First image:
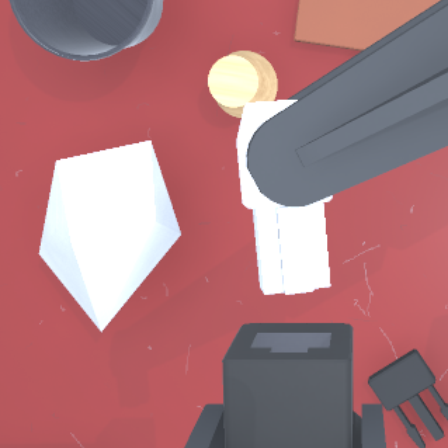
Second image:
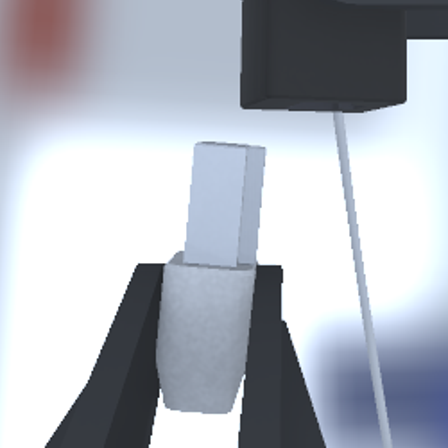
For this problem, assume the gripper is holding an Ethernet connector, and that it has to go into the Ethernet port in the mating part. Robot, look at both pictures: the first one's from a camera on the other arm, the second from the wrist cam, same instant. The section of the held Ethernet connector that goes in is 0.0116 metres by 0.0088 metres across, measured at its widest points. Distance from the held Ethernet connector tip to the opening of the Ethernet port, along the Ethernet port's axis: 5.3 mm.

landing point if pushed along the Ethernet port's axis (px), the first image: (295,317)
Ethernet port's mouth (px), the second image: (319,106)
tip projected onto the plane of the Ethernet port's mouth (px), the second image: (225,103)
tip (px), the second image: (224,143)
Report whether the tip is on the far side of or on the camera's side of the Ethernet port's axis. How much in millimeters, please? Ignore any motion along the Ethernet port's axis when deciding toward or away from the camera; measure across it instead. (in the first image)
far side, 13 mm
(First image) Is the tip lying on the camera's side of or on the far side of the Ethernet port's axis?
far side
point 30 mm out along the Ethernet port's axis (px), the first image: (289,152)
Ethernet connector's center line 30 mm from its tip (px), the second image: (202,378)
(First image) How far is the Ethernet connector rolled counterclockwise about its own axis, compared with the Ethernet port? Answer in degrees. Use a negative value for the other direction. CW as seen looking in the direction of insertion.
14
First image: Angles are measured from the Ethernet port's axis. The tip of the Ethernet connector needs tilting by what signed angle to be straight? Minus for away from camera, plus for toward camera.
-3°
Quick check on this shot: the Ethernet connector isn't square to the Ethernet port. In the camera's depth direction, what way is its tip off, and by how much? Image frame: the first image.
Toward the camera, 3°
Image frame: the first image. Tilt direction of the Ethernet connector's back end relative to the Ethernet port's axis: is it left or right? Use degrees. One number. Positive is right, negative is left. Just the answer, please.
-4
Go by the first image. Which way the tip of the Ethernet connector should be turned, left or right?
It should be turned to the left.
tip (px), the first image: (294,287)
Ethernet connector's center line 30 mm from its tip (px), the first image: (279,117)
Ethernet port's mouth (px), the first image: (292,340)
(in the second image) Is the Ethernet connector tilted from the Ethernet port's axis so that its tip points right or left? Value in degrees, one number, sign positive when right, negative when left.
4
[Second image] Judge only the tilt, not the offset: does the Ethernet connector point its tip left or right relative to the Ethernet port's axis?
right
